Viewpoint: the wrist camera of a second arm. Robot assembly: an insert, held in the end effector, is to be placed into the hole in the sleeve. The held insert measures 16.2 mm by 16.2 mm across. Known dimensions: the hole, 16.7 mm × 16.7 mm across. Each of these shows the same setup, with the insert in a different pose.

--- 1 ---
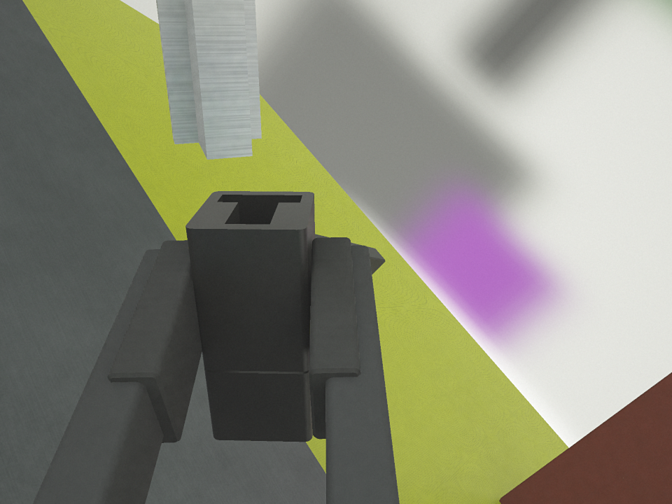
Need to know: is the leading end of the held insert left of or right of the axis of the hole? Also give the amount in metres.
0.005 m left
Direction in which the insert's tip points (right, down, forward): [-0.02, 0.90, 0.44]

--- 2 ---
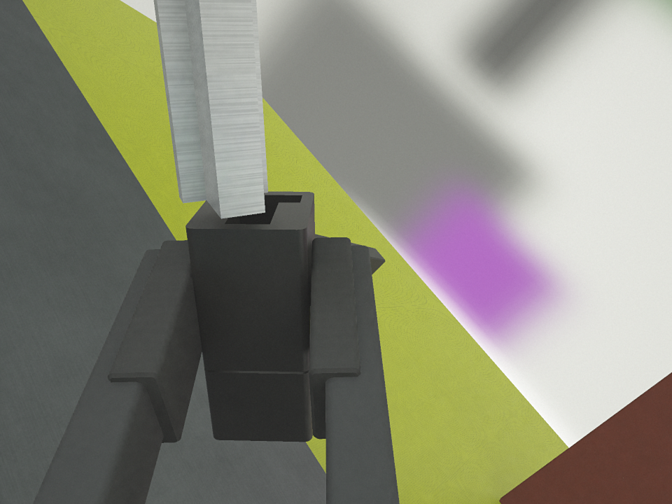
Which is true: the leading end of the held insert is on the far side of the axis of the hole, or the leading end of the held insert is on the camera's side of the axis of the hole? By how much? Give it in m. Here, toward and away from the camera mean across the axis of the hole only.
0.004 m to the camera's side
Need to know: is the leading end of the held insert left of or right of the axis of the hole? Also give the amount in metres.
0.004 m left
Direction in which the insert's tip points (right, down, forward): [0.01, 0.92, 0.38]

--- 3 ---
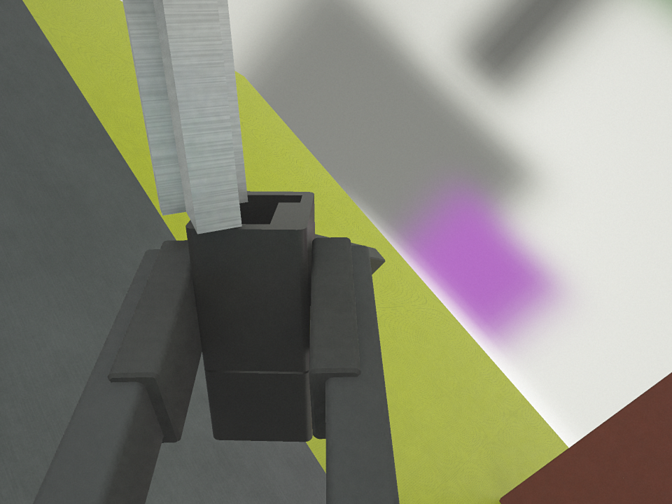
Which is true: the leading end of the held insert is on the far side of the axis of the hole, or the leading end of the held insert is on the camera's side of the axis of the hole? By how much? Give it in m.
0.003 m to the camera's side
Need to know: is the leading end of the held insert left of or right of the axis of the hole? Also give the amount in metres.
0.008 m left
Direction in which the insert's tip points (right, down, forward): [0.02, 0.90, 0.43]

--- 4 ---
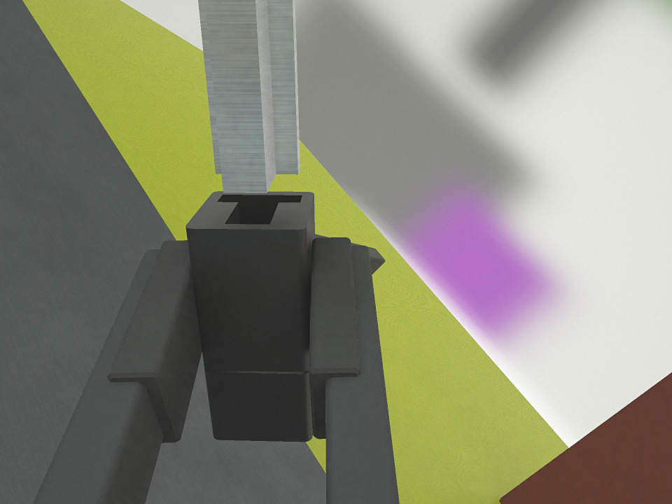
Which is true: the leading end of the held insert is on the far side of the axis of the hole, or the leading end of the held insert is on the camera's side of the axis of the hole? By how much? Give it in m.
0.000 m
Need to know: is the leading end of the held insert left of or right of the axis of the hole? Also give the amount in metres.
0.000 m
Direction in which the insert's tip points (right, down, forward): [0.00, 0.91, 0.41]

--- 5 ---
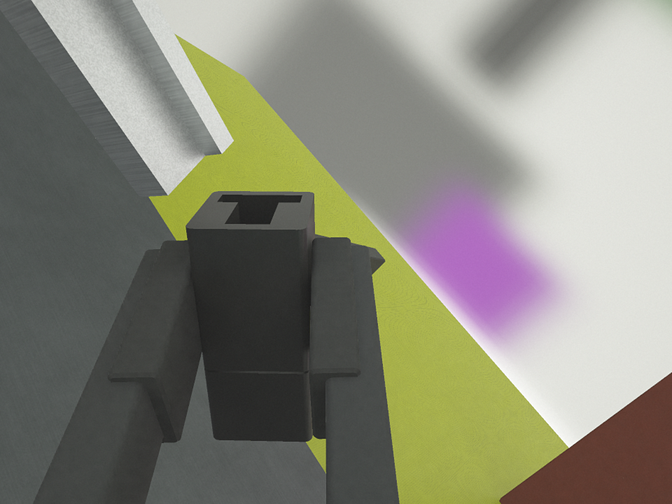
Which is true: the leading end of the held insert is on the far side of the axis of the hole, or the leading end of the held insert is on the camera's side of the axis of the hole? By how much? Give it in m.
0.004 m to the far side
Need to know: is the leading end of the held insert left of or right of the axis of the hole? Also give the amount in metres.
0.013 m left
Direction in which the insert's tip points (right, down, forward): [0.35, 0.72, 0.60]

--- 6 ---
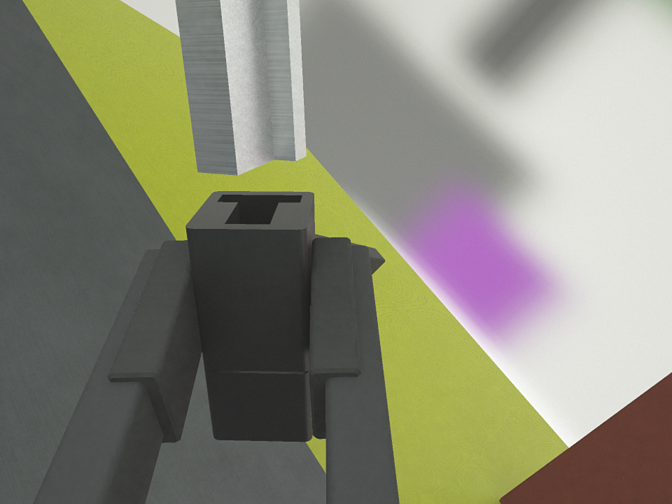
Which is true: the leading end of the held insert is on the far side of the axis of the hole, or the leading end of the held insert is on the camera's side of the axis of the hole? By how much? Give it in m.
0.006 m to the camera's side
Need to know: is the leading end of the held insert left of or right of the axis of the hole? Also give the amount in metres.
0.001 m left
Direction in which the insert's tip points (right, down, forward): [0.02, 0.92, 0.38]

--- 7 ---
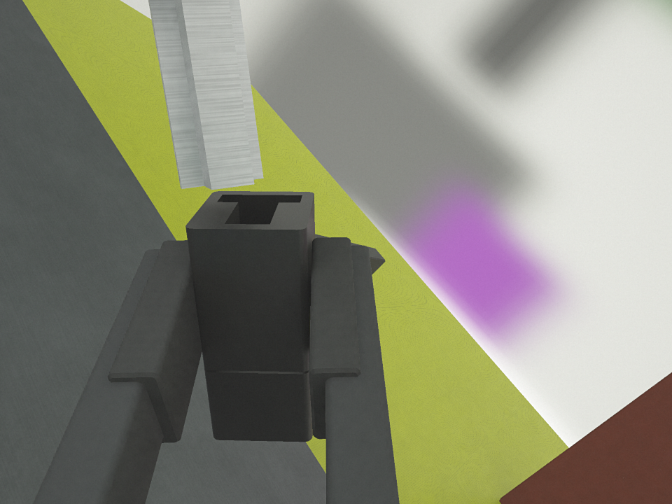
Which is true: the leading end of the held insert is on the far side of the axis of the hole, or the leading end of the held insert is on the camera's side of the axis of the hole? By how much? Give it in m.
0.003 m to the far side
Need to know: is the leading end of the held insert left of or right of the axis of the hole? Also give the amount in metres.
0.005 m left
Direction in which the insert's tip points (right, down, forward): [0.10, 0.97, 0.22]

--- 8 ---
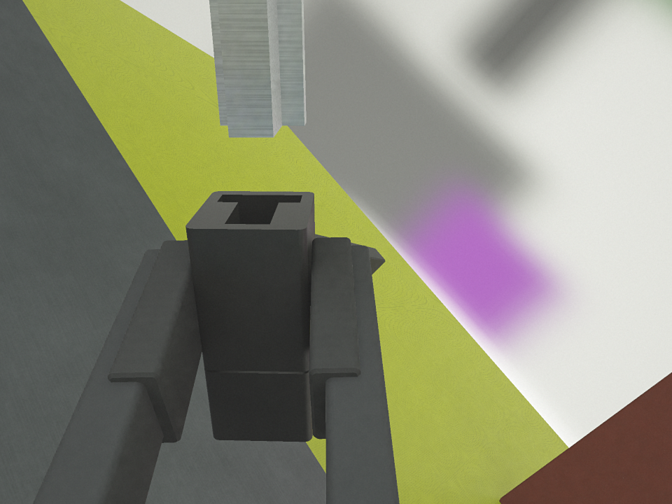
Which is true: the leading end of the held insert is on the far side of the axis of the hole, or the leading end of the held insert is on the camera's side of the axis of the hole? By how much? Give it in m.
0.002 m to the far side
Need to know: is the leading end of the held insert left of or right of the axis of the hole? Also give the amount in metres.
0.002 m right
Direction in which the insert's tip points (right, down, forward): [0.00, 0.92, 0.40]
